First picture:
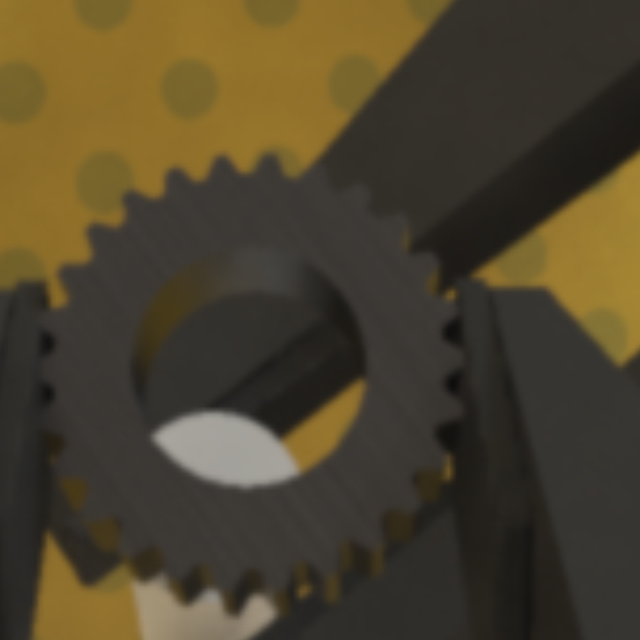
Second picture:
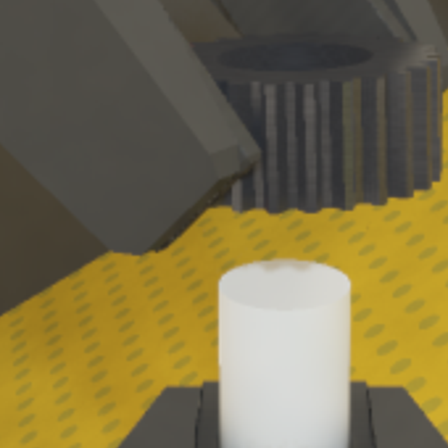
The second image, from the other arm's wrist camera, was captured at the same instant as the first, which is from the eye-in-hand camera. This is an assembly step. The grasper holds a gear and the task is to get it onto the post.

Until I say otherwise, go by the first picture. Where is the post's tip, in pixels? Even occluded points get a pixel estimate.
(212, 505)
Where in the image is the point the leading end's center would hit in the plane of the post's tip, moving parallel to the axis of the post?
(254, 451)
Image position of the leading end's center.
(254, 401)
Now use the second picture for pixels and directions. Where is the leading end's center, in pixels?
(297, 173)
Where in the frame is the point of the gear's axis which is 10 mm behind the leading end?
(294, 69)
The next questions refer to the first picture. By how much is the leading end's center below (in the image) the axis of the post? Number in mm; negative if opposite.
-4
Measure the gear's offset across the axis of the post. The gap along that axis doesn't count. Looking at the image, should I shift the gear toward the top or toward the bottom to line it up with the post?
Shift it toward the bottom of the image.
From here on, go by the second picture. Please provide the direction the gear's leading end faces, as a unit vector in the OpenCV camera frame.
[0.03, 0.99, 0.15]
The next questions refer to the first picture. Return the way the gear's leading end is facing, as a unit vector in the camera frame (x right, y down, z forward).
[0.02, 0.47, 0.88]
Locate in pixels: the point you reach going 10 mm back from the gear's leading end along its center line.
(249, 368)
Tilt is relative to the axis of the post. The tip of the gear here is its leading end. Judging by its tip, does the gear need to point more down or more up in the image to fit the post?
down
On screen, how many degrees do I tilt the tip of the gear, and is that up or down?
4°, down
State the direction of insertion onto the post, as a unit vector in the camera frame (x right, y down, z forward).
[-0.01, 0.52, 0.85]
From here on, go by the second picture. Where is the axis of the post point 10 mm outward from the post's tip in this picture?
(284, 187)
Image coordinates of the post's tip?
(284, 284)
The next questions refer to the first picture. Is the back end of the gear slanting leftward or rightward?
It slants leftward.
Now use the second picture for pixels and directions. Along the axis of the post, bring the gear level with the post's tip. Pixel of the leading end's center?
(296, 302)
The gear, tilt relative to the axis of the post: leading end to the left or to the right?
right
